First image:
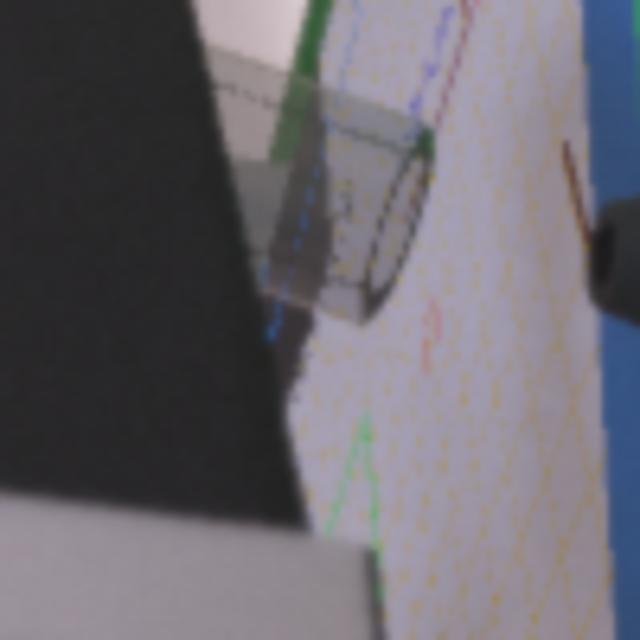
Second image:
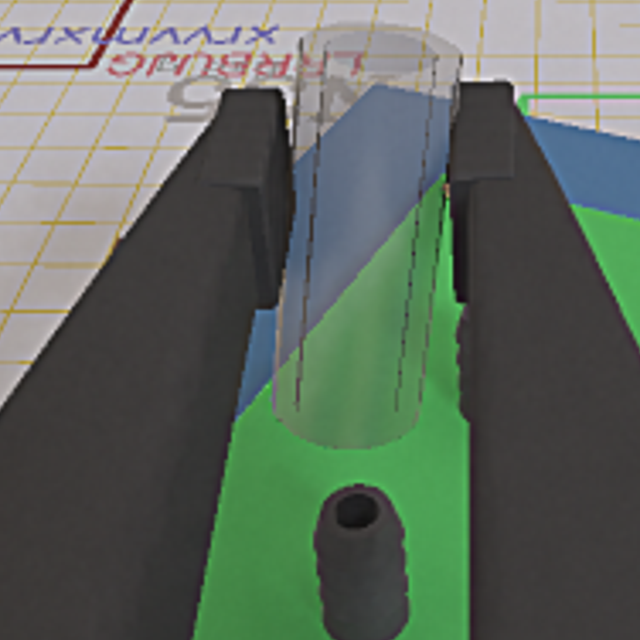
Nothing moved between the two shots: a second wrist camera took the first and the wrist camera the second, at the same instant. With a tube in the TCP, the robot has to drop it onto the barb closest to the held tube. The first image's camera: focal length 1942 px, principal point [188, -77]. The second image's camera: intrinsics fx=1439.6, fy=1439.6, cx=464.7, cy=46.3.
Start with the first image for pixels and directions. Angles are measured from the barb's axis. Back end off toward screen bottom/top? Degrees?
Toward screen top, 11.4°

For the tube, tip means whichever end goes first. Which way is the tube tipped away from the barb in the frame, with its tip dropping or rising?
dropping
